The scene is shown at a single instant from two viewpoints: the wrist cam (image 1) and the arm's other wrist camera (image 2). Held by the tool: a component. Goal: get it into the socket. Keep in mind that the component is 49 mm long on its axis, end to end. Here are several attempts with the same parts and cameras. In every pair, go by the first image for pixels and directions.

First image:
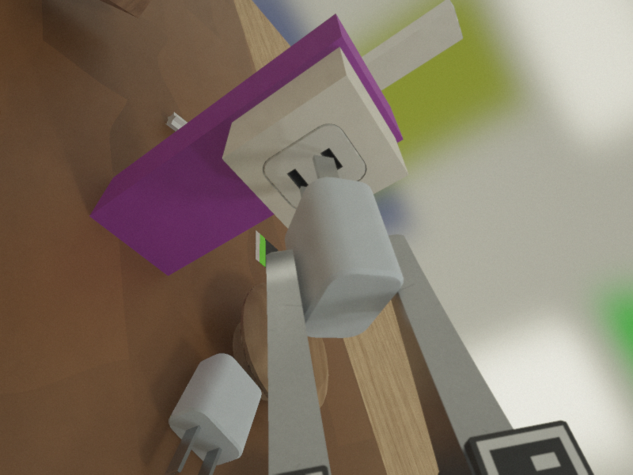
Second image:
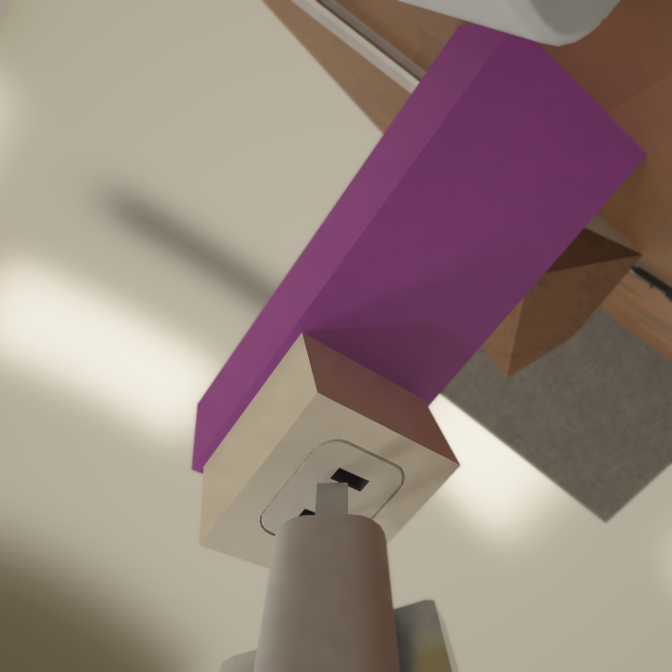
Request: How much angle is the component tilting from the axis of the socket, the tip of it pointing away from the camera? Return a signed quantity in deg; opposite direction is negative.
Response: -10
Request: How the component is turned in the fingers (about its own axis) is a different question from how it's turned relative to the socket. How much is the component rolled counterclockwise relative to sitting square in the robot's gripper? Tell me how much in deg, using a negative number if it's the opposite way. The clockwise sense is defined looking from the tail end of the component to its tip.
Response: -21
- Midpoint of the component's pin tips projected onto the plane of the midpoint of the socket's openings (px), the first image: (315, 169)
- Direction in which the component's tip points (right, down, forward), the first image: [-0.16, -0.75, 0.64]
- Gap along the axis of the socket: 2 mm

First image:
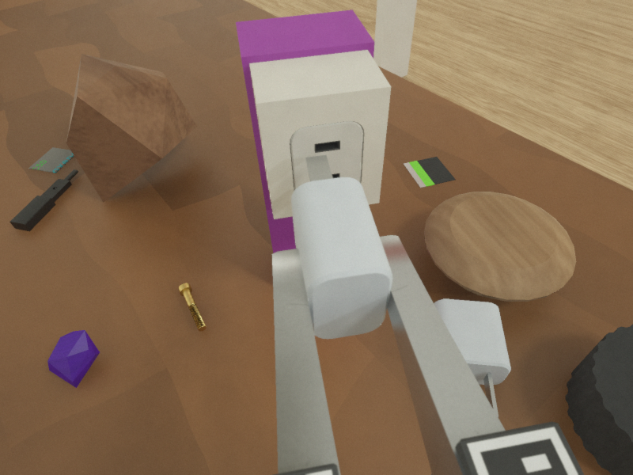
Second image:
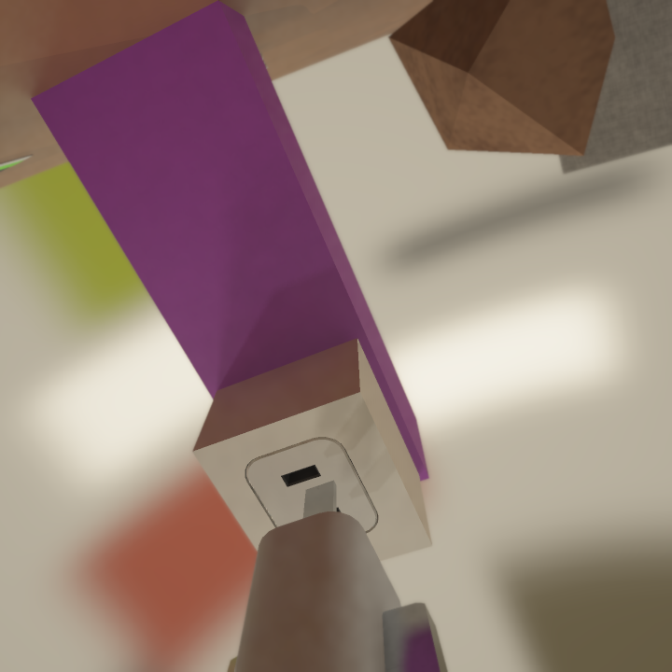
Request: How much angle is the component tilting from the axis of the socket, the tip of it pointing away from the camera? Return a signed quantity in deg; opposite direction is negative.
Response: -3
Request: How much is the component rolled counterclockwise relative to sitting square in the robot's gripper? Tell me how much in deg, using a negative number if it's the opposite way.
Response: 0
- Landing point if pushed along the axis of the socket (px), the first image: (313, 163)
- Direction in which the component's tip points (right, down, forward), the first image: [-0.16, -0.75, 0.64]
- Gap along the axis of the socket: 5 mm

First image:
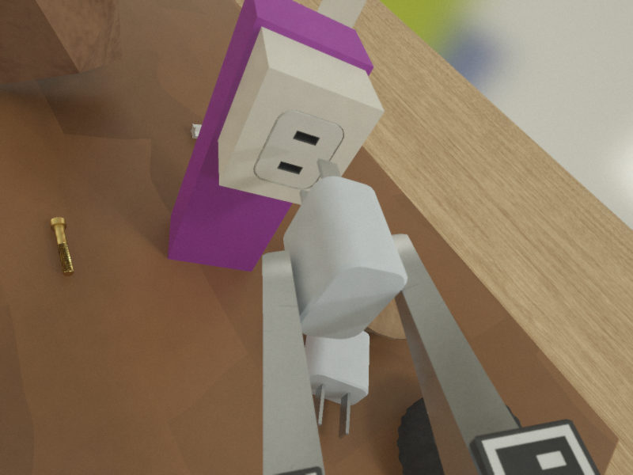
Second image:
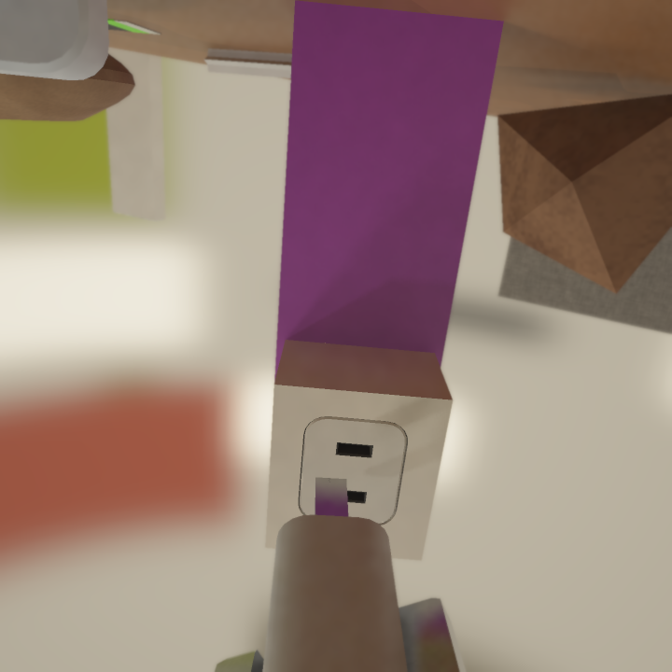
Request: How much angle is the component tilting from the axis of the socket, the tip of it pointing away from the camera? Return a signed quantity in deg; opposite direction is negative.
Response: 3
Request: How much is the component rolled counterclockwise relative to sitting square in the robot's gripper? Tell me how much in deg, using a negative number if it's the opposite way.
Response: -28
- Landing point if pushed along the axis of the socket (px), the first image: (312, 156)
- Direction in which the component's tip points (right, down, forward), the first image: [-0.16, -0.71, 0.68]
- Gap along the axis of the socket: 11 mm

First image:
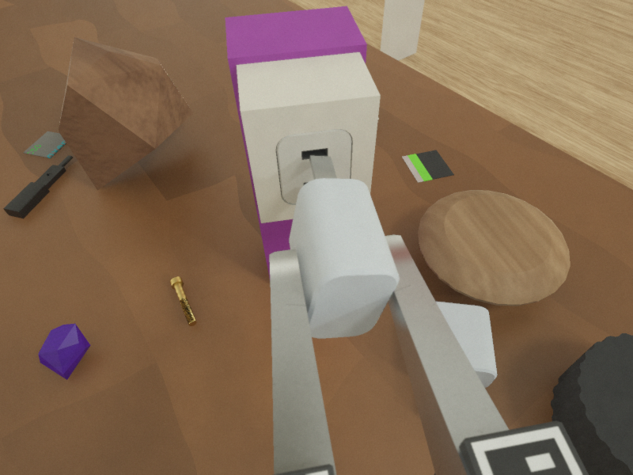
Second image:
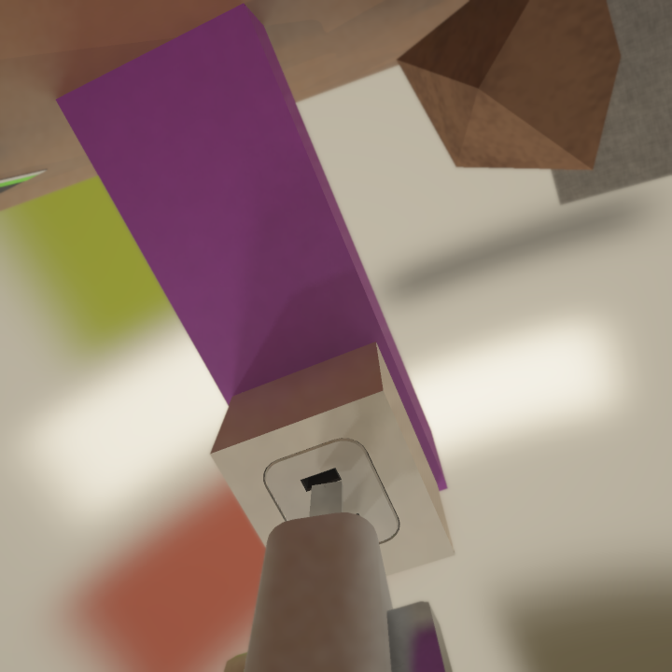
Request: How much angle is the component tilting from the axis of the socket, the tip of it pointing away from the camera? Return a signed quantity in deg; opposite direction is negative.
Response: 0
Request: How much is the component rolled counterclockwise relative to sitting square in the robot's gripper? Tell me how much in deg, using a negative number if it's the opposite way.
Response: -12
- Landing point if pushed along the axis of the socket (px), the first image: (315, 169)
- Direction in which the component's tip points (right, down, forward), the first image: [-0.16, -0.75, 0.64]
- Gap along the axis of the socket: 2 mm

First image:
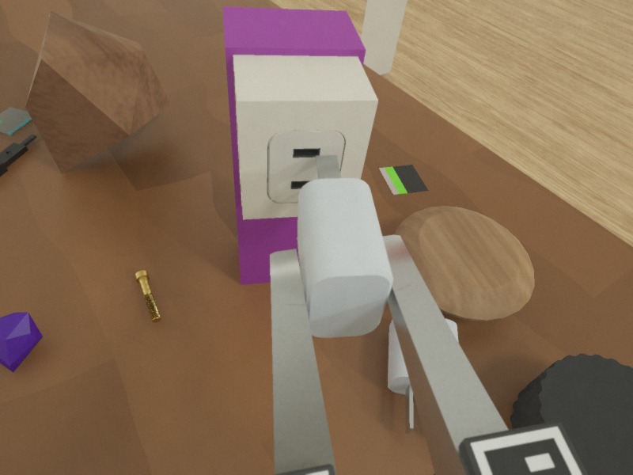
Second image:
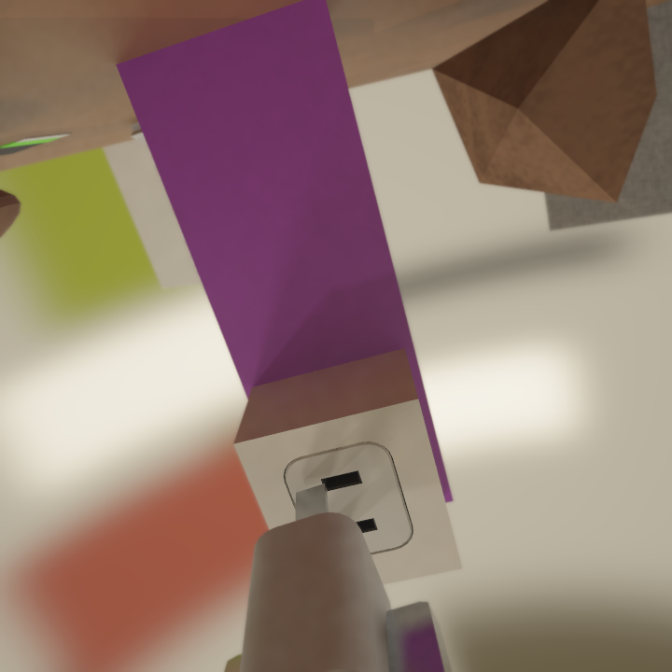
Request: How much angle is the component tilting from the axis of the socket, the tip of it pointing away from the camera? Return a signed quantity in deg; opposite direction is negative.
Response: 1
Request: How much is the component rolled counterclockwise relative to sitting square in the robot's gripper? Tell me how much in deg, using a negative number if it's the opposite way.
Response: -4
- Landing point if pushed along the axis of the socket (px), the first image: (324, 170)
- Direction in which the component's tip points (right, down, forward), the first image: [-0.09, -0.76, 0.64]
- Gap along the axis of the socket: 1 mm

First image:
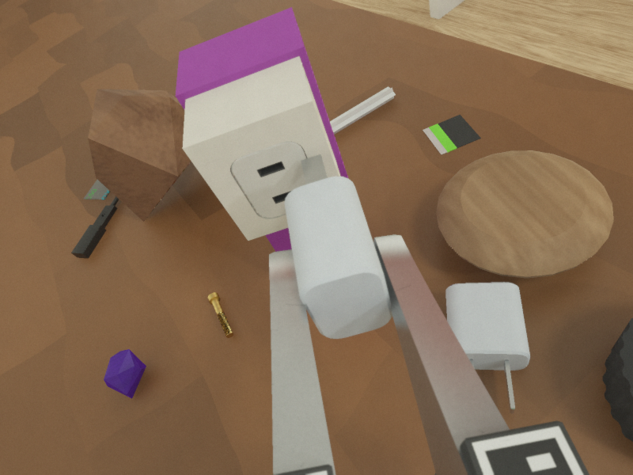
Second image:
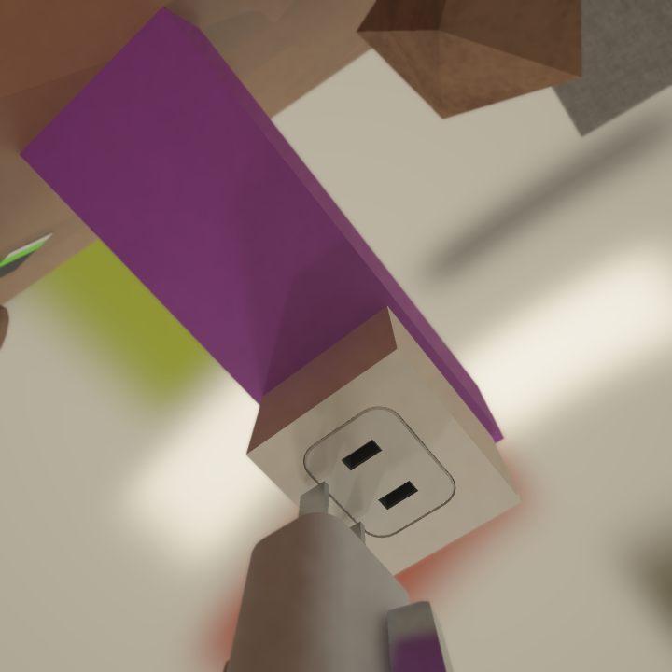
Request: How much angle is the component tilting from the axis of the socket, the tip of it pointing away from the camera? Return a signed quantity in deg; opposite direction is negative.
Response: 0
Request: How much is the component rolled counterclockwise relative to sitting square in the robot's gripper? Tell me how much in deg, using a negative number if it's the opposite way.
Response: 13
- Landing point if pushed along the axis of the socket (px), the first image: (315, 170)
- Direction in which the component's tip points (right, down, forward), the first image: [-0.16, -0.75, 0.64]
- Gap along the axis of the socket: 1 mm
